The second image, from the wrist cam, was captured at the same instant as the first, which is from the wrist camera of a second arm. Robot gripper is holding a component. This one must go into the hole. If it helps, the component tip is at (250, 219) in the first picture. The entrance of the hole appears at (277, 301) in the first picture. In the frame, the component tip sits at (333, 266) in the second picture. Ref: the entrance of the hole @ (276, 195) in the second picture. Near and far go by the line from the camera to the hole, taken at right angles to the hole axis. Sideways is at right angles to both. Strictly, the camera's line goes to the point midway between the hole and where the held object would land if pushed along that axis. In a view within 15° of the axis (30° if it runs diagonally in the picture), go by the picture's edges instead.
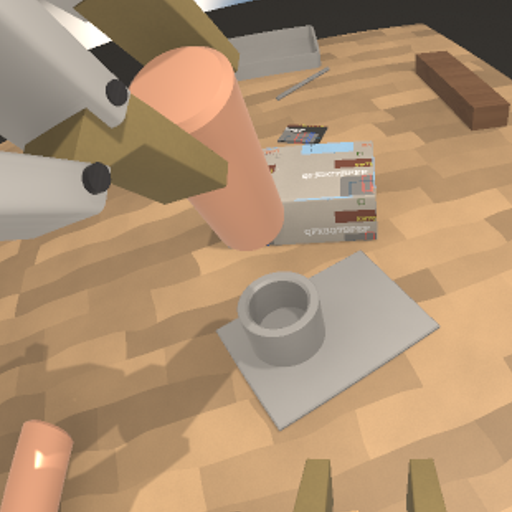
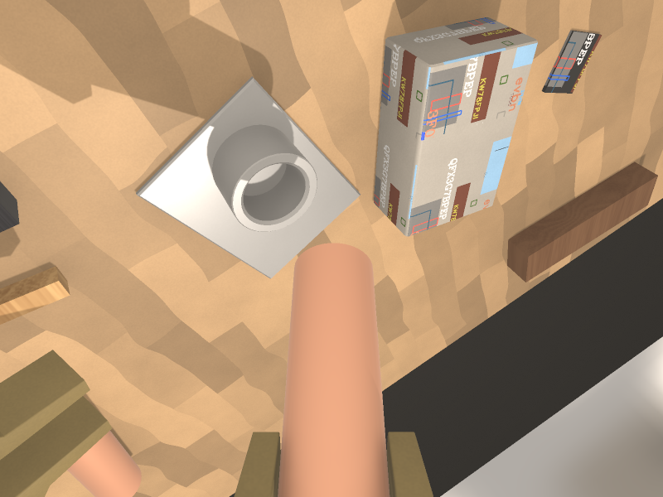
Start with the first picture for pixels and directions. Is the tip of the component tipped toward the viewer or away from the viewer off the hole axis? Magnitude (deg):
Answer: 27° away

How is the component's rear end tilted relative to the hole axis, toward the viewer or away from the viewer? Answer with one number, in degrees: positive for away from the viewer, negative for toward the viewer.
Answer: -27

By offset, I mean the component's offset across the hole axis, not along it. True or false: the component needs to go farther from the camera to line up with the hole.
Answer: False

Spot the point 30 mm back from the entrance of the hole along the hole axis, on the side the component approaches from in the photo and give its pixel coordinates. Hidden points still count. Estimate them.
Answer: (262, 252)

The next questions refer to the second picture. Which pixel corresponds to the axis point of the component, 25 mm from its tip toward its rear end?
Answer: (333, 329)

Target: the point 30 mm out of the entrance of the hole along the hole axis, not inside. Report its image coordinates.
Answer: (309, 241)

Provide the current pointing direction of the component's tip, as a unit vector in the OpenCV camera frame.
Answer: [0.00, -0.72, 0.70]

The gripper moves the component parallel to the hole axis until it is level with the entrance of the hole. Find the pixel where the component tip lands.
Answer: (278, 191)

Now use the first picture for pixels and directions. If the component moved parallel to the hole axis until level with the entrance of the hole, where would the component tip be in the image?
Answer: (274, 300)

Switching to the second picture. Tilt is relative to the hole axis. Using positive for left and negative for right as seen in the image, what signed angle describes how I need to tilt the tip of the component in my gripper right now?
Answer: 26°
